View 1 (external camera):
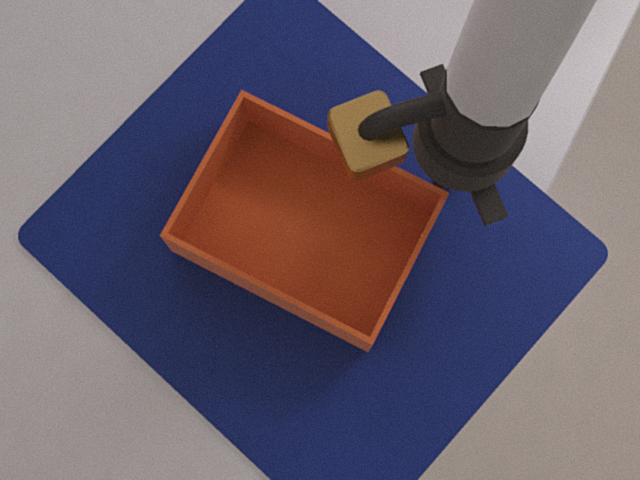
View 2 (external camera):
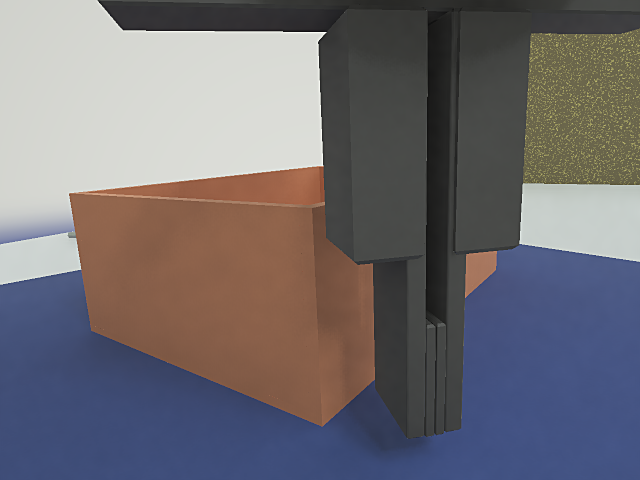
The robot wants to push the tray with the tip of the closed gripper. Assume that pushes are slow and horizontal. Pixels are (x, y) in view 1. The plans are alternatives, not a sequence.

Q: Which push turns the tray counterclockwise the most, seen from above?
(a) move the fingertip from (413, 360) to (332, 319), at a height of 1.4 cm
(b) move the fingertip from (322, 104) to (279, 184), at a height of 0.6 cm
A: (b)

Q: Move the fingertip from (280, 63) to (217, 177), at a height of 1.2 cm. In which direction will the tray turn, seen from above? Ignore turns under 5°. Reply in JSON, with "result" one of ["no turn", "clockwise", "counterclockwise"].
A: {"result": "counterclockwise"}

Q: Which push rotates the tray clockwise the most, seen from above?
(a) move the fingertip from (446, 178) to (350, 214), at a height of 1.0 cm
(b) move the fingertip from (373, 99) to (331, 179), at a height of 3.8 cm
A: (a)

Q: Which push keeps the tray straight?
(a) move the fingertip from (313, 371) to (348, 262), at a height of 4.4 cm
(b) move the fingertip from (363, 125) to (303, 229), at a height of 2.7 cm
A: (b)

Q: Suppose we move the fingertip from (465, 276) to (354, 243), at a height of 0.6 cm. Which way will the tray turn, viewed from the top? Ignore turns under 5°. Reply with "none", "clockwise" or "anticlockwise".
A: none

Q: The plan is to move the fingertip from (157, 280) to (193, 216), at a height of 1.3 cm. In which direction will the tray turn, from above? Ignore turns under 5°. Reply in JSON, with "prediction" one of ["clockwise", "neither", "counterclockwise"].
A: {"prediction": "clockwise"}

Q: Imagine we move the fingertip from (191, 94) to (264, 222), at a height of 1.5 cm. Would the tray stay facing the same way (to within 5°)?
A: No.

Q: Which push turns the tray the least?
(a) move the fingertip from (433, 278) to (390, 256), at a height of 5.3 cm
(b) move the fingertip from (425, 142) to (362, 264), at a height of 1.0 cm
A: (a)
